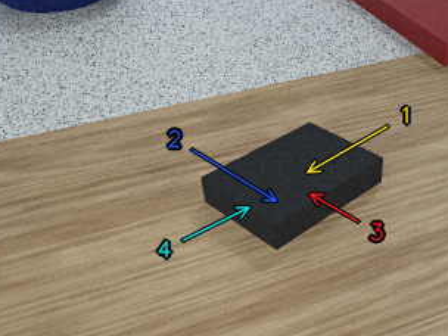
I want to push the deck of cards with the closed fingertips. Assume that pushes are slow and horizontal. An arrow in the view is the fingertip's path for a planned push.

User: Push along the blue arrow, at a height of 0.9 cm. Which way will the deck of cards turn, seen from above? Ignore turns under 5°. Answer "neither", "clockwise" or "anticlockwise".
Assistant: anticlockwise
